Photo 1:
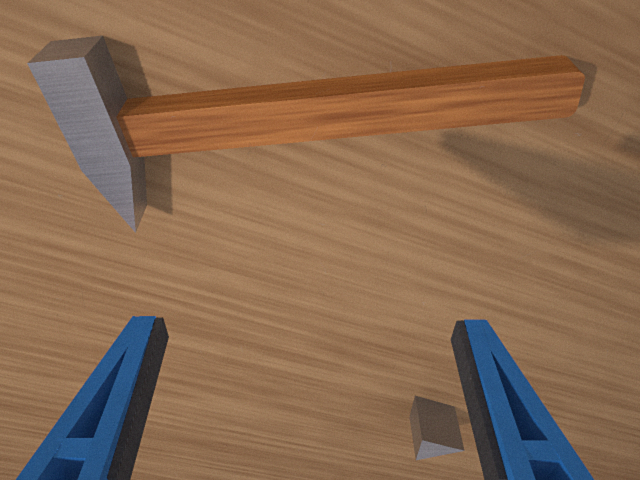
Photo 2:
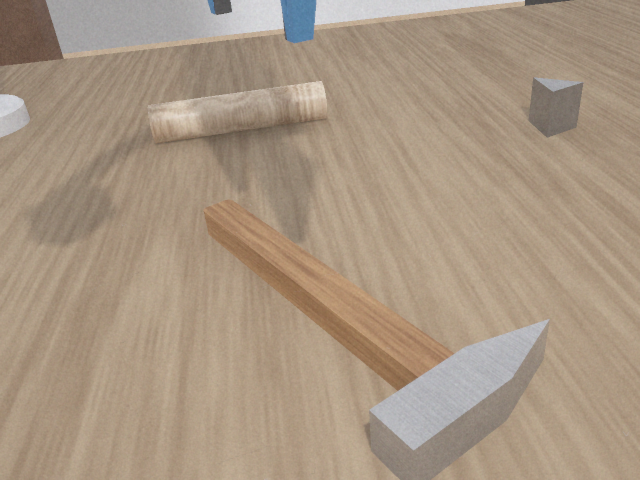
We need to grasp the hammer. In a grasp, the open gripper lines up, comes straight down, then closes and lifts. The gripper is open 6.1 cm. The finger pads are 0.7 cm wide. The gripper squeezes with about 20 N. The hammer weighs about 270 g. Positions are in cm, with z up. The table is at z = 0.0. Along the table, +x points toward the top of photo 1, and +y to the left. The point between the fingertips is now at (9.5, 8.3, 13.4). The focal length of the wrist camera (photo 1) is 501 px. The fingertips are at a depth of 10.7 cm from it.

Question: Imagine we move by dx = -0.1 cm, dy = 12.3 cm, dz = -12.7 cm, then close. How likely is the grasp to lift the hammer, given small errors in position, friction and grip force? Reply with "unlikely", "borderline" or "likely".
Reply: unlikely
